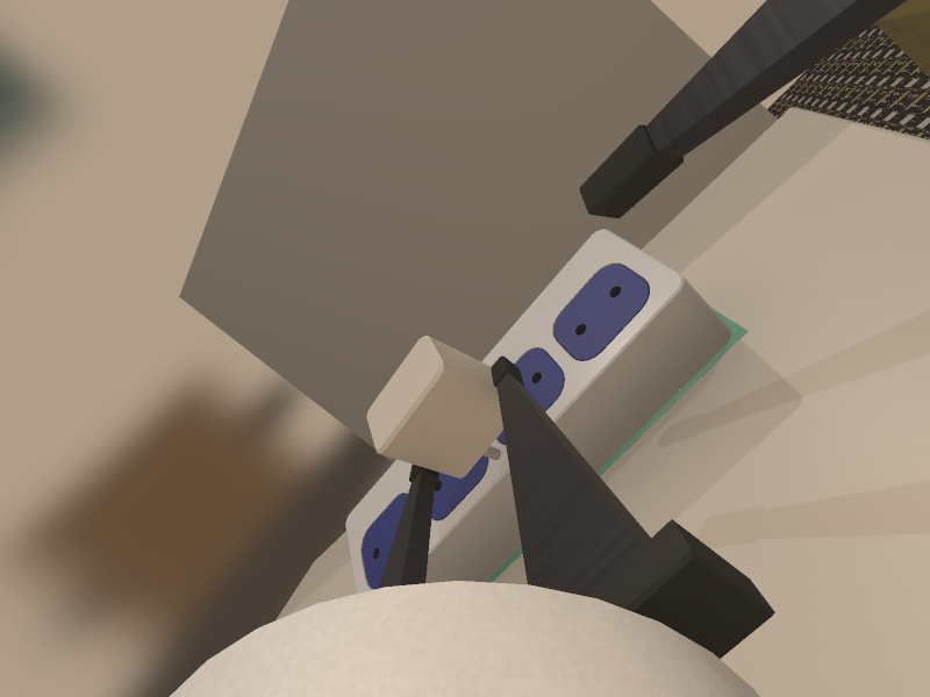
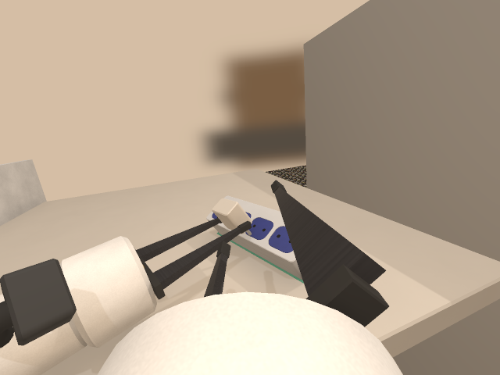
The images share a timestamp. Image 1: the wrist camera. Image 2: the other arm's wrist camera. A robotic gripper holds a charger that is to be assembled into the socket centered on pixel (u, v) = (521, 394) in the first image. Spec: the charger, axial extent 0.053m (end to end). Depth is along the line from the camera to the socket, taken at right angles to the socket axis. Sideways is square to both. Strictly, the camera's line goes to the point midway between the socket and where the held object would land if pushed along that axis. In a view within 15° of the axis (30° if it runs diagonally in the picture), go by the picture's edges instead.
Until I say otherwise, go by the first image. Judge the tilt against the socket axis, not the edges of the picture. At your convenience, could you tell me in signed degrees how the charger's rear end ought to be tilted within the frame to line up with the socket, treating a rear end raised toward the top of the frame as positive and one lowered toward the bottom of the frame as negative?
+3°
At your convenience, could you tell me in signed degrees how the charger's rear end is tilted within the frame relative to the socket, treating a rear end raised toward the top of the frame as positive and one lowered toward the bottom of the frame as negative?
-3°
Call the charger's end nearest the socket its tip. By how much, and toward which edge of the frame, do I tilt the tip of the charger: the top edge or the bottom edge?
3° toward the bottom edge
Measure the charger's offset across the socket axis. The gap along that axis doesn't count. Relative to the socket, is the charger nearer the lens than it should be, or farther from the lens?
Nearer
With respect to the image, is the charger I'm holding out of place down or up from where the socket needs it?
down
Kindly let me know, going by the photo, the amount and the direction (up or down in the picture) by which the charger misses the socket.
Down, 16.2 mm
